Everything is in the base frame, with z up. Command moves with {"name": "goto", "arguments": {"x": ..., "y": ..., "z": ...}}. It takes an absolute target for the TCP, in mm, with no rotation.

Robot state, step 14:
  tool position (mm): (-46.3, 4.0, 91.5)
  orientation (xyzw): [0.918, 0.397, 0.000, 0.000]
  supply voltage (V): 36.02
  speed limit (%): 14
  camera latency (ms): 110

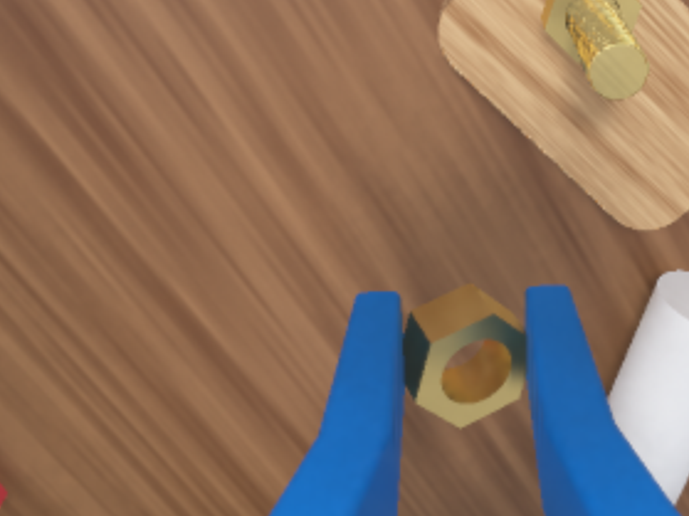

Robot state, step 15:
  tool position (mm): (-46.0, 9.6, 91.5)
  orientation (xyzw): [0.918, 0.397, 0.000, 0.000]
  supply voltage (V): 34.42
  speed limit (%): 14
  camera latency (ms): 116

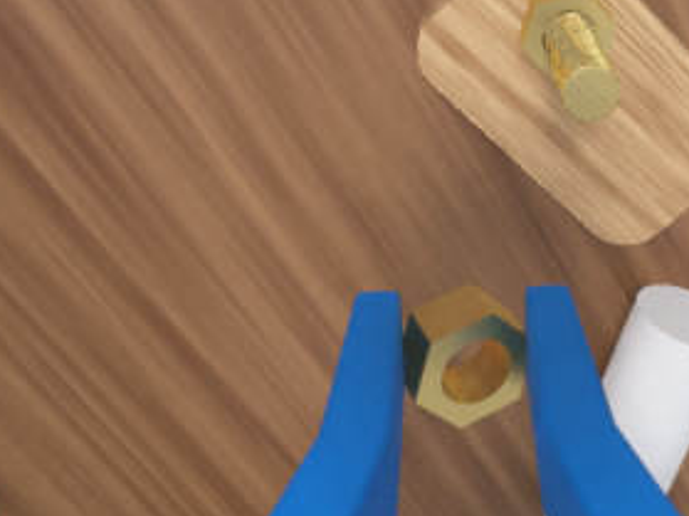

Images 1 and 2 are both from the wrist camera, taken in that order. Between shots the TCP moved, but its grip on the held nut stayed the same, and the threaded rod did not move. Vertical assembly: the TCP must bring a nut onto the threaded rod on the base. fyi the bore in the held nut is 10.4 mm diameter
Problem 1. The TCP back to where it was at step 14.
{"name": "goto", "arguments": {"x": -46.3, "y": 4.0, "z": 91.5}}
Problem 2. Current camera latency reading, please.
116 ms
